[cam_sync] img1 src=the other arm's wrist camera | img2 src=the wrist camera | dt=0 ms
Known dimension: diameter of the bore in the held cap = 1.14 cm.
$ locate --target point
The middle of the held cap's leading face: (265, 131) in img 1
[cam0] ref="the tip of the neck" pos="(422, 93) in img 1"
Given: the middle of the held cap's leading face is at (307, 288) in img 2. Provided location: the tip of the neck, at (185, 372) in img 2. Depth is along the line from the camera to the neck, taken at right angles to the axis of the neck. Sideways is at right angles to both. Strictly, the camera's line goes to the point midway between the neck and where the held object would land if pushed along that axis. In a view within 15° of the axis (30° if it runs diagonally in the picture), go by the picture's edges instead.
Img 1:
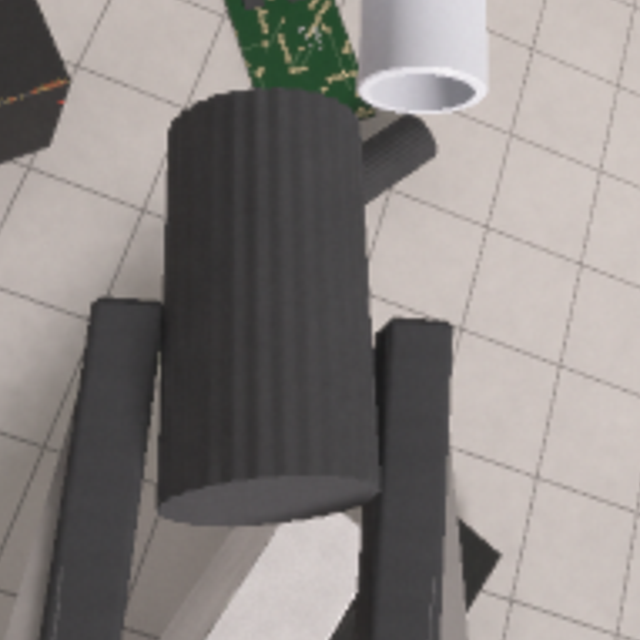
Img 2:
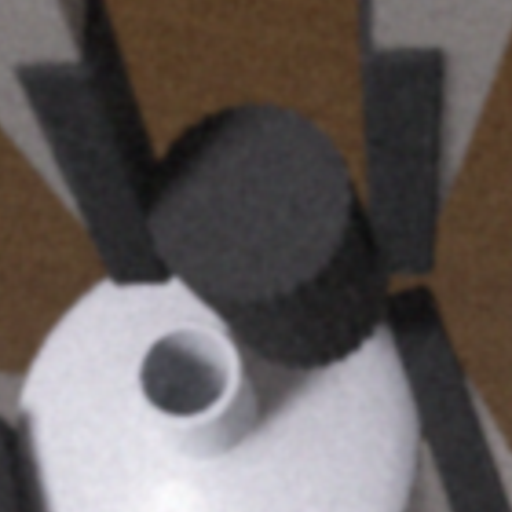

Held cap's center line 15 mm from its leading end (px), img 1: (267, 307)
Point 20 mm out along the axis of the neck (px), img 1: (416, 345)
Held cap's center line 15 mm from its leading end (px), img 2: (280, 248)
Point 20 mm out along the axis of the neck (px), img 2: (144, 295)
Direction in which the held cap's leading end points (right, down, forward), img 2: [0.14, 0.27, 0.95]
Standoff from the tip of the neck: 1.8 mm
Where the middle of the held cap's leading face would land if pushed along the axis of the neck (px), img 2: (309, 295)
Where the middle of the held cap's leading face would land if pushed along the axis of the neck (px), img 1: (267, 110)
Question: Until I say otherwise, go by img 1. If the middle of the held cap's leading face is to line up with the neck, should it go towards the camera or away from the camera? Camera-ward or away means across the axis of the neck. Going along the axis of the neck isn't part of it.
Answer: Towards
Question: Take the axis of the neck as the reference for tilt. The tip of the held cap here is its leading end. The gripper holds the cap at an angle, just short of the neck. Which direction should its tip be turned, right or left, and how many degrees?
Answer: Right, 5 degrees
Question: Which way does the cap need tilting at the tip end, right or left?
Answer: Right
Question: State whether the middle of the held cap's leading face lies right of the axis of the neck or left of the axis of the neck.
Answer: Left
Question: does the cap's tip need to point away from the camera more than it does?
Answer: no
